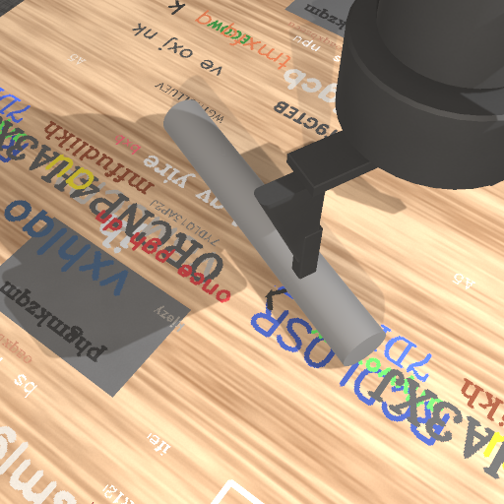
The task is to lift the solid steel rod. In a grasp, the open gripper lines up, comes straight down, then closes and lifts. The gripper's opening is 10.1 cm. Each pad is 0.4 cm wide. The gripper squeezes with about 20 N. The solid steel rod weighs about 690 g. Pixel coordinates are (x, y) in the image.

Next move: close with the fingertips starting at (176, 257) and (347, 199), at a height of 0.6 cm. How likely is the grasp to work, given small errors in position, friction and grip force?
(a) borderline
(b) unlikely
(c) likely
c
